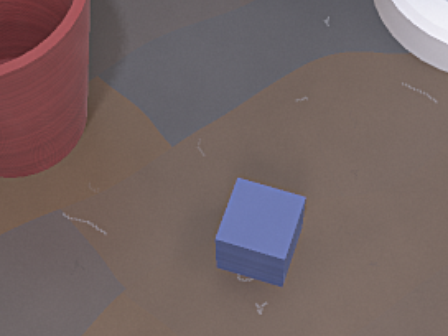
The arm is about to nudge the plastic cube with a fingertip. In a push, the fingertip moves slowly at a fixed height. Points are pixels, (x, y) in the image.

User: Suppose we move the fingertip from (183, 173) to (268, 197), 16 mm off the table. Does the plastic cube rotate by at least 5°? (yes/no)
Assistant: yes
